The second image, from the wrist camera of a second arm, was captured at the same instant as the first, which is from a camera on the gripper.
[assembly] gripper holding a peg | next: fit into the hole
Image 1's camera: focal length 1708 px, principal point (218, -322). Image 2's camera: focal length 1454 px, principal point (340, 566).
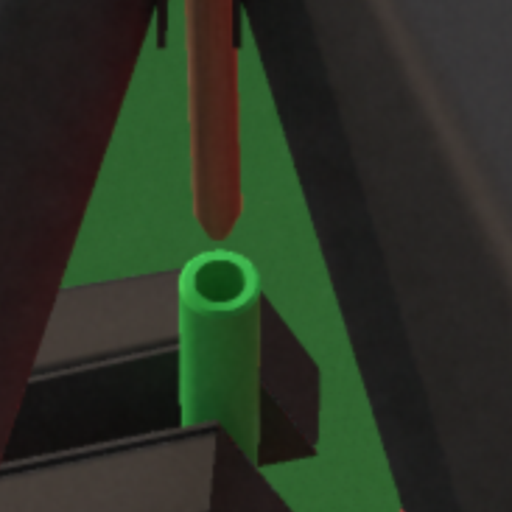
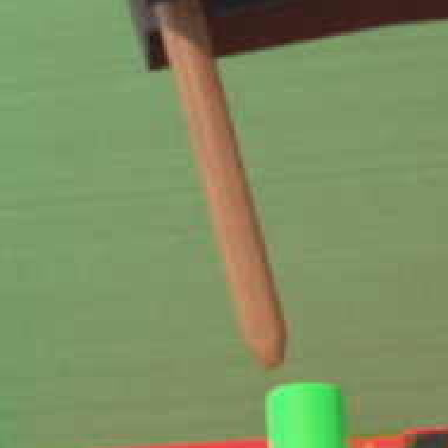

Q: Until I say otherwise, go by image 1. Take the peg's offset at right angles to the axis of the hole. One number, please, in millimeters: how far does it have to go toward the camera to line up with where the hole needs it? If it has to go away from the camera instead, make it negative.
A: +2.7 mm

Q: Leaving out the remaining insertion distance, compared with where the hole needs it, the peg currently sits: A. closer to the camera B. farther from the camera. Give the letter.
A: B

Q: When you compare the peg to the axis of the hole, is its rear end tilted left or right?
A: Left

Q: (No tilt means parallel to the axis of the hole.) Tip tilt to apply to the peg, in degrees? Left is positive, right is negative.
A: +1.5°

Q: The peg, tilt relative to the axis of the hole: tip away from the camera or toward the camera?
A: Toward

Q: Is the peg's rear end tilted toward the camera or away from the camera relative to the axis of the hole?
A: Away

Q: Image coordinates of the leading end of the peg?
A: (218, 233)

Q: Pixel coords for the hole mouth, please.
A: (219, 280)

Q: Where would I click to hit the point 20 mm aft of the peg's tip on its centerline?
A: (211, 26)

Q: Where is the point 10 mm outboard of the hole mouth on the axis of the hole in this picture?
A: (219, 197)

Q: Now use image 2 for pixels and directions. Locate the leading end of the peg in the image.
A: (272, 365)

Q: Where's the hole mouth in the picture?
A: (304, 392)

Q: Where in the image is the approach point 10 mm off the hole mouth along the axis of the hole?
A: (297, 284)

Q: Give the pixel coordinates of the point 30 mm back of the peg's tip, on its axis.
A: (190, 51)

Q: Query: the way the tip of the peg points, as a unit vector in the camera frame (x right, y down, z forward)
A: [0.25, 0.96, -0.09]

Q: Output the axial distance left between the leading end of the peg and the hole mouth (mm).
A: 2.6 mm

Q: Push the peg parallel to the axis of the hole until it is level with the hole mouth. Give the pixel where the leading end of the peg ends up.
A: (274, 393)

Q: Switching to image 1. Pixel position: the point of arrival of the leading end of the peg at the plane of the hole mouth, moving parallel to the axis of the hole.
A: (218, 254)
